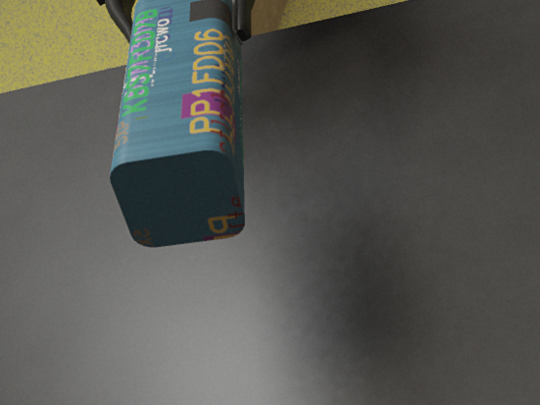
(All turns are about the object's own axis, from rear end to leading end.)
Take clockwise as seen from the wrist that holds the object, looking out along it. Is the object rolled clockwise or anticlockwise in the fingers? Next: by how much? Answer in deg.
anticlockwise, 18°
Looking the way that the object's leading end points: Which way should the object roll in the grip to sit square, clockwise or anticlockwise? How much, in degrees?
clockwise, 18°
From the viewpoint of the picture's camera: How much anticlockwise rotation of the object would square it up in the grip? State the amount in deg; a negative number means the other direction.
18
